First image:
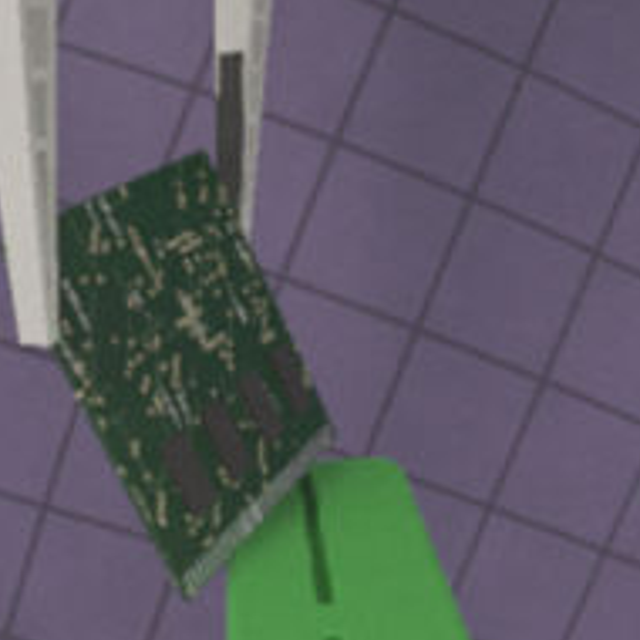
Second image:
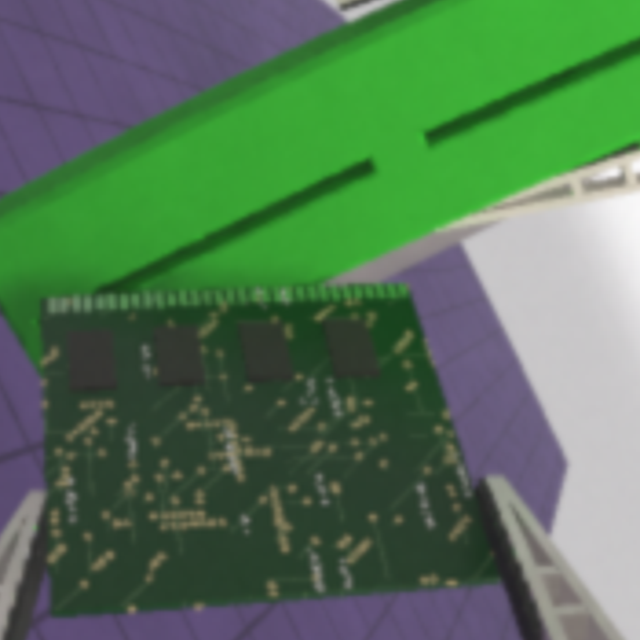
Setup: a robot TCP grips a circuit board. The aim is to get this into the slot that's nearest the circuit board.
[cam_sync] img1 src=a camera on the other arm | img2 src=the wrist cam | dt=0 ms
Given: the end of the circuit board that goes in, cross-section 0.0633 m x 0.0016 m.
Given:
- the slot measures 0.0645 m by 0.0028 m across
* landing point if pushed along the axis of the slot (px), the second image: (226, 283)
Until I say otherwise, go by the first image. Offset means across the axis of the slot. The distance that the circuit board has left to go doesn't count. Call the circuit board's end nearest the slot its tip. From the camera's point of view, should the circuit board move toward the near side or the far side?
Toward the far side.
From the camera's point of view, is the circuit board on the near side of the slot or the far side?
The near side.
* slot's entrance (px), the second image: (202, 247)
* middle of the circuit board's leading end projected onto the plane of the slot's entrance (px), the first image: (271, 530)
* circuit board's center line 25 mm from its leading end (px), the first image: (210, 388)
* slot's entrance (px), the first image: (313, 526)
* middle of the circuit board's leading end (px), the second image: (226, 291)
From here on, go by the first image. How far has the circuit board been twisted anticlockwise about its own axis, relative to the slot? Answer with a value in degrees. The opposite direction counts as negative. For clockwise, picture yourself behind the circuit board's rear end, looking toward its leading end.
-28
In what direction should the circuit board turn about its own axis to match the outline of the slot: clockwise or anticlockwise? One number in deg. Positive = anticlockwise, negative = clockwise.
+28
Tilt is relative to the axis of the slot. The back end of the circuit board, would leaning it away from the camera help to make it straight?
No
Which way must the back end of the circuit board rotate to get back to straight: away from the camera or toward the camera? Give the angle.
Toward the camera, 4°
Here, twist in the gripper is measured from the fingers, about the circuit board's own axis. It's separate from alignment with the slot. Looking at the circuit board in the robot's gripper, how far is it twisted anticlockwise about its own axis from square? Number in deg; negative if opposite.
-5
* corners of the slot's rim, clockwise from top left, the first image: (297, 468), (310, 467), (335, 602), (318, 603)
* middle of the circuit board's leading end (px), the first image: (269, 510)
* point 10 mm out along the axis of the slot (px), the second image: (201, 266)
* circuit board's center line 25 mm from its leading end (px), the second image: (245, 395)
